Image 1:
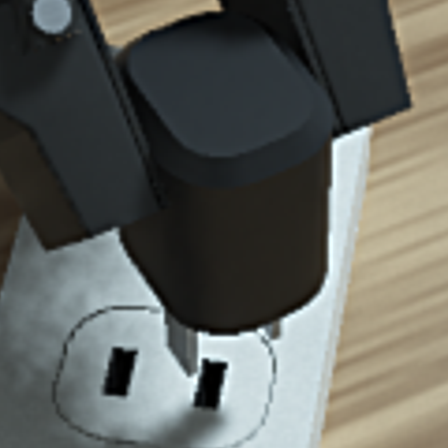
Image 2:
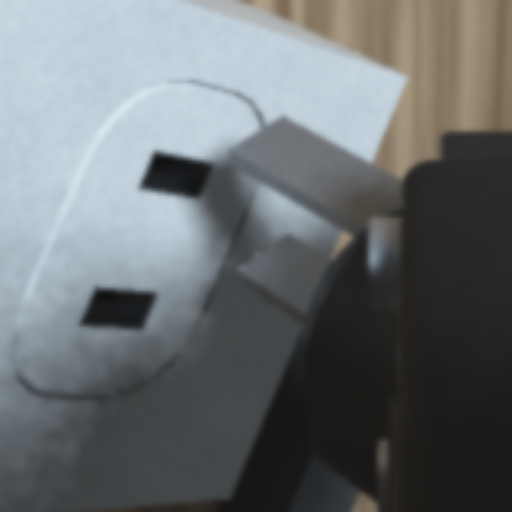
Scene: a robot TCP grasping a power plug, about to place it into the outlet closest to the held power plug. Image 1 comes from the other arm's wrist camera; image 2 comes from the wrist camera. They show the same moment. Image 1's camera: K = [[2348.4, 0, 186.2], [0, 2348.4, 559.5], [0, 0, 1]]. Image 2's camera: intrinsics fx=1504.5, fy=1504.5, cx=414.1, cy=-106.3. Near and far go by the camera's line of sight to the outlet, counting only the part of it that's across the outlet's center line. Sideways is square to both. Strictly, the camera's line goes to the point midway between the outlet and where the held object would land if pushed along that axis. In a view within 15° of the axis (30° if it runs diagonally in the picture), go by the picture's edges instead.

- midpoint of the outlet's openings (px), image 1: [165, 378]
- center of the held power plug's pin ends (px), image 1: [223, 343]
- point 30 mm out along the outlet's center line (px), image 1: [160, 234]
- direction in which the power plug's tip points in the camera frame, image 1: [0.02, 0.55, 0.83]
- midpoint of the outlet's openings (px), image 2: [148, 242]
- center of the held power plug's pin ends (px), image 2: [256, 198]
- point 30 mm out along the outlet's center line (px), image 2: [405, 404]
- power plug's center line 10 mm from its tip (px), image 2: [342, 248]
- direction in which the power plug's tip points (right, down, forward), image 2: [-0.76, -0.30, 0.58]
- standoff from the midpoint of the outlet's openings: 9.2 mm
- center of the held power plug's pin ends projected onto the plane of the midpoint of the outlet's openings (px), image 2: [184, 156]
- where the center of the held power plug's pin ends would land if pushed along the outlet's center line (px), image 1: [223, 384]
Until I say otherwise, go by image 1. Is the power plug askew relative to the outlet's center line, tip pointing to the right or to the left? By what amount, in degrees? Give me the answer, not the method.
right, 1°
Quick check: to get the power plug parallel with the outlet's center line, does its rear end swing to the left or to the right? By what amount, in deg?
right, 1°
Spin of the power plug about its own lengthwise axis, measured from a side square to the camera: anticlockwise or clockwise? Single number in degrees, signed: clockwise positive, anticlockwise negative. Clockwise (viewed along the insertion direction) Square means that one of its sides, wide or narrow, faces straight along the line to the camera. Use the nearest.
-28
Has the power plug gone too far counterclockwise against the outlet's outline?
Yes
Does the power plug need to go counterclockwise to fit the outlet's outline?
No
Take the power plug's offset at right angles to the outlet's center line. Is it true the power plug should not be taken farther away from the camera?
No
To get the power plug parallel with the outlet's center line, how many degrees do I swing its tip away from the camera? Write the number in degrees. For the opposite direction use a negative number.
0
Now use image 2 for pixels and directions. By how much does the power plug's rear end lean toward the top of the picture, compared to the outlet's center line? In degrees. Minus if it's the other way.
-1
